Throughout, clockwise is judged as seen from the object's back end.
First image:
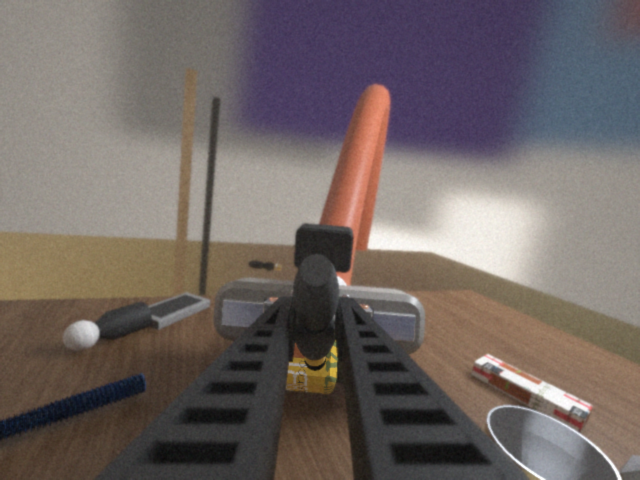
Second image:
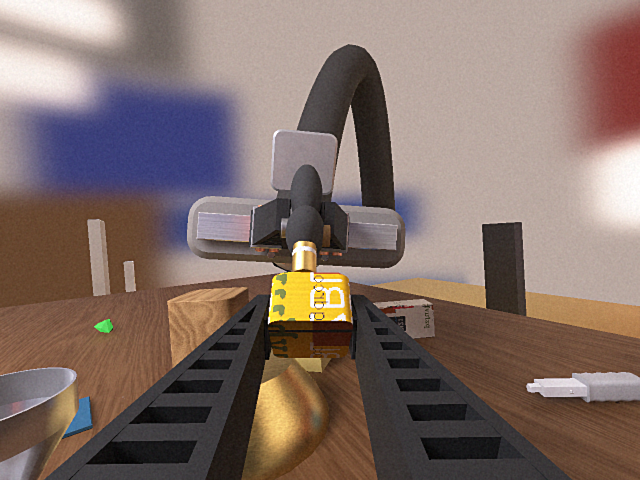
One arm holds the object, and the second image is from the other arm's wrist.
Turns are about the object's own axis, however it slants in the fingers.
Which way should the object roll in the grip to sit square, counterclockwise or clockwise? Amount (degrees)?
counterclockwise, 3°
